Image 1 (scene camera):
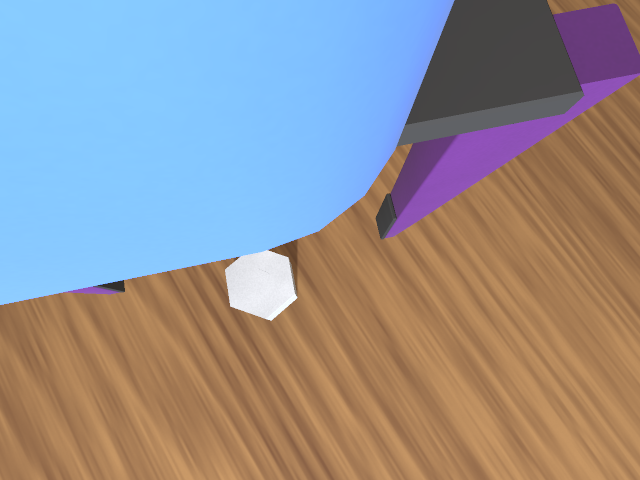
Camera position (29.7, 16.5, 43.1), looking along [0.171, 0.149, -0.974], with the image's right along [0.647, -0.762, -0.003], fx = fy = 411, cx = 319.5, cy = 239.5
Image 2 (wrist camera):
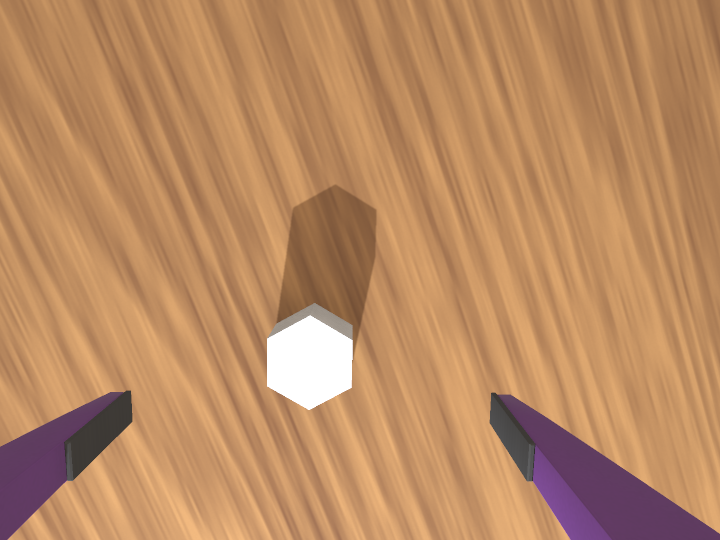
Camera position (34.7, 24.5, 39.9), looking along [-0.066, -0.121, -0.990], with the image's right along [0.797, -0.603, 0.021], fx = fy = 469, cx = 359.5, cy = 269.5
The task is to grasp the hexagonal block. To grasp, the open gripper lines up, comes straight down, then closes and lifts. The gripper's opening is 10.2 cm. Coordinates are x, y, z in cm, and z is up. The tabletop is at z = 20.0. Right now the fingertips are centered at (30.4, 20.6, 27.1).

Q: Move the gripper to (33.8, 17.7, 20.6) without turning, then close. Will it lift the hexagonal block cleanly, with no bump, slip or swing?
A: No.

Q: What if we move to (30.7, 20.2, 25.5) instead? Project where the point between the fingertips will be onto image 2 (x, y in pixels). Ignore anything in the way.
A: (332, 388)

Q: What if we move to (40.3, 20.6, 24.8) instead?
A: (563, 196)

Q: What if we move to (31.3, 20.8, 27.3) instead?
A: (334, 384)
